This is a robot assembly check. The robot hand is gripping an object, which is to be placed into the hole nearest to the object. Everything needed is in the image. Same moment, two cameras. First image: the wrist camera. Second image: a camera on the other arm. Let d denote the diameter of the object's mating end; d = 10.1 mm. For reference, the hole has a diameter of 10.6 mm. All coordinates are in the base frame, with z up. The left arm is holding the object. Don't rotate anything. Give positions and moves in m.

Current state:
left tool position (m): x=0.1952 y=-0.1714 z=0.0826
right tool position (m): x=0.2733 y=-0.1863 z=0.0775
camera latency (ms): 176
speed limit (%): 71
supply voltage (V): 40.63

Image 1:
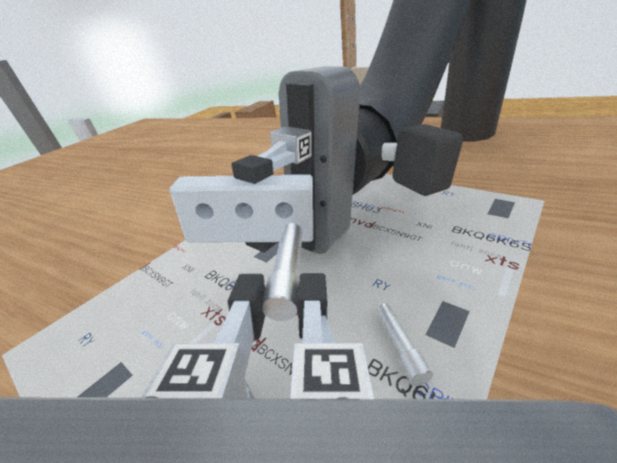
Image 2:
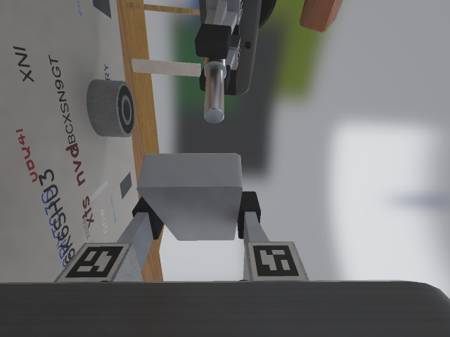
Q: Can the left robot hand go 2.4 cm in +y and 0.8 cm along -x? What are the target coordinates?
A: x=0.1872 y=-0.1474 z=0.0826
